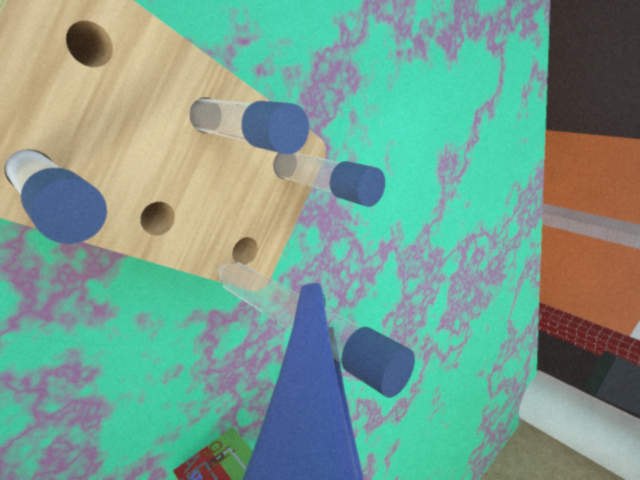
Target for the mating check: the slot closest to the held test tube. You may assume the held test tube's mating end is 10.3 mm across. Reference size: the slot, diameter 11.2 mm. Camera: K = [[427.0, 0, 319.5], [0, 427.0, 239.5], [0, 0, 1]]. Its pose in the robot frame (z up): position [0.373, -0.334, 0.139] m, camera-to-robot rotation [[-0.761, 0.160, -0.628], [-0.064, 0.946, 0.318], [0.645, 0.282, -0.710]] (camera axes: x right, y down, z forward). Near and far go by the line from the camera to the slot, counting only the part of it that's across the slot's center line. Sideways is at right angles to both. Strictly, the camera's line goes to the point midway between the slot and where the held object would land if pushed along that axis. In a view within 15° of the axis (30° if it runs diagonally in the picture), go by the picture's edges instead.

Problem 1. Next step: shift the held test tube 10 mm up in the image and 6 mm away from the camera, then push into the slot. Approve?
Not yet. Swing the held test tube's back end 2° down in the image, pivoting on its leading end. Then make that move, and slide it straight in.

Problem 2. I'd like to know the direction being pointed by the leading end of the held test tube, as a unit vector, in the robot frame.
[0.03, 0.03, -1.00]

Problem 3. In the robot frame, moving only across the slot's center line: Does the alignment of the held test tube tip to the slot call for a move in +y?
No

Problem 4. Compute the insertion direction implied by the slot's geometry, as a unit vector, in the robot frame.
[0.00, 0.00, -1.00]

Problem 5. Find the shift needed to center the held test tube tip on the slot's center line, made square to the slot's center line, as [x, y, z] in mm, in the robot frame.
[-11.1, -4.3, 0.0]

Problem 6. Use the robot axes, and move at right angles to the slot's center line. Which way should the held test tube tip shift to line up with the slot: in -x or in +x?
-x
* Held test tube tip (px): (220, 268)
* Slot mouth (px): (245, 251)
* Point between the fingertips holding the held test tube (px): (319, 314)
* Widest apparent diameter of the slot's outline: 30 px
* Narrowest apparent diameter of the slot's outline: 24 px
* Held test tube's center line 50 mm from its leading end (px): (310, 321)
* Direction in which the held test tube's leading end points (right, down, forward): [-0.67, -0.25, 0.70]
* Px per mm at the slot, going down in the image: 2.7
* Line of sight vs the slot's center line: 37°
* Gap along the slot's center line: 1 mm
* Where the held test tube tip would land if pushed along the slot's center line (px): (218, 267)
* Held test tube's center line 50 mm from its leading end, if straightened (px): (305, 327)
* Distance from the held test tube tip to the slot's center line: 12 mm
